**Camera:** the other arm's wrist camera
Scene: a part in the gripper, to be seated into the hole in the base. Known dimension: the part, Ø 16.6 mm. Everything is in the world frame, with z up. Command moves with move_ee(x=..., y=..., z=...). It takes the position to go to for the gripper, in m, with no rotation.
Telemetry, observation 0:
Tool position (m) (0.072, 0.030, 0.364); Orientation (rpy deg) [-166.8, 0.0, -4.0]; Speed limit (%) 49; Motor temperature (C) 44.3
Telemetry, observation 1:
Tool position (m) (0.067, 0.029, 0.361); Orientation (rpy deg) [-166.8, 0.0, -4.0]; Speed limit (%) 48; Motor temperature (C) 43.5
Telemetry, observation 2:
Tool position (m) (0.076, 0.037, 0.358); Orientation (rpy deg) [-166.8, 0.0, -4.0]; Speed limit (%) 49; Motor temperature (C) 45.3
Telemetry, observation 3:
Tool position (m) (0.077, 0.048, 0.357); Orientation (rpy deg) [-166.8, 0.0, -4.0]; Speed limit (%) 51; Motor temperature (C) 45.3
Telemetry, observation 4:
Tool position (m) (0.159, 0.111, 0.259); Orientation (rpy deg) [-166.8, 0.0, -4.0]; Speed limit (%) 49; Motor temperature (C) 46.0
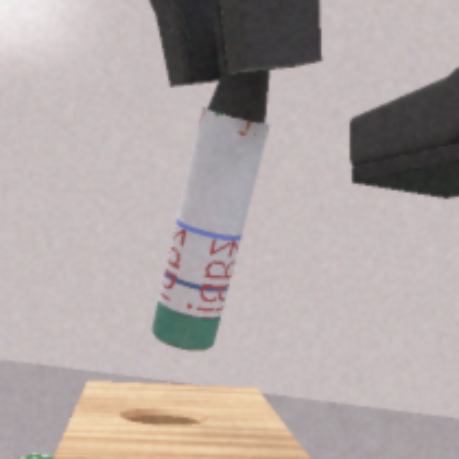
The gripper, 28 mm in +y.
move_ee(x=0.159, y=0.139, z=0.259)

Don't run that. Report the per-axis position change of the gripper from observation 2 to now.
(0.083, 0.074, -0.099)
